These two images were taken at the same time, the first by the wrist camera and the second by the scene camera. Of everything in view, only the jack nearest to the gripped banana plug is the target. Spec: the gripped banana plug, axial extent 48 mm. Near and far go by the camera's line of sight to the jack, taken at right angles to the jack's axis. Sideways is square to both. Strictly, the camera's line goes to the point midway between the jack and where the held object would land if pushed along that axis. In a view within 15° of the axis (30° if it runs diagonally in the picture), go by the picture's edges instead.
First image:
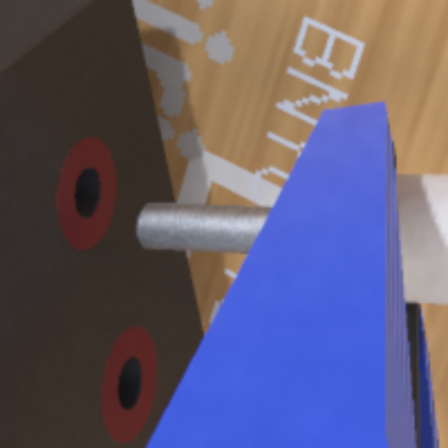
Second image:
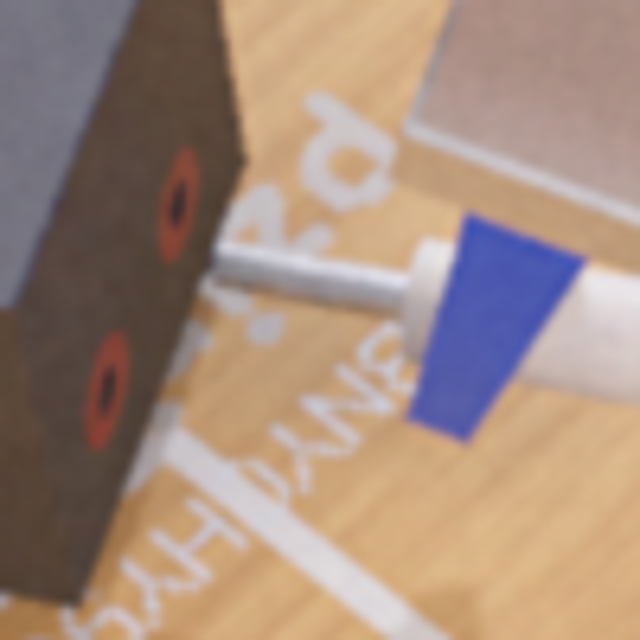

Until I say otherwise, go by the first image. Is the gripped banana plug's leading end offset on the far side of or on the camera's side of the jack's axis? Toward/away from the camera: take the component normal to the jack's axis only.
far side
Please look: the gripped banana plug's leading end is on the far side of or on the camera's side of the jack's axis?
far side
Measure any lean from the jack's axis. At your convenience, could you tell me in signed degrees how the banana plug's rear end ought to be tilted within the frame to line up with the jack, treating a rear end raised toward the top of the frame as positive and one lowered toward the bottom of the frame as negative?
+2°
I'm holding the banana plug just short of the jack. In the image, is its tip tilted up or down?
Up
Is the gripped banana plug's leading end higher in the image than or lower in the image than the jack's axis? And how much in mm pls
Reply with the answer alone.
2.8 mm lower
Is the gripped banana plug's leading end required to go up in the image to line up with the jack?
yes
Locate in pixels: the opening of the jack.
[87, 192]
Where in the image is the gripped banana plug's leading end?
[143, 225]
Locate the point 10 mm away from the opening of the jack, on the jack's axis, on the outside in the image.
[182, 192]
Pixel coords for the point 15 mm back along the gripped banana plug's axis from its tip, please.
[289, 231]
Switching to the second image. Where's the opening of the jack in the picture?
[178, 205]
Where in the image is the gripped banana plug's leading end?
[213, 262]
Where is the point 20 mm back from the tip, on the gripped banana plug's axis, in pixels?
[441, 306]
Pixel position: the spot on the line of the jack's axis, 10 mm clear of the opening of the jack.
[291, 225]
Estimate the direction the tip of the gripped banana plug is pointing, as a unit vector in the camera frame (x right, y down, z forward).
[-0.94, -0.14, 0.30]
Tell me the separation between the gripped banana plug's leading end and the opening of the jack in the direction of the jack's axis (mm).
4.3
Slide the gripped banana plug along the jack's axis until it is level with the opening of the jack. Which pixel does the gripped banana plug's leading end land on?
[165, 253]
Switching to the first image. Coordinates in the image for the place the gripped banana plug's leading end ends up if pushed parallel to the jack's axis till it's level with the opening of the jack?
[104, 224]
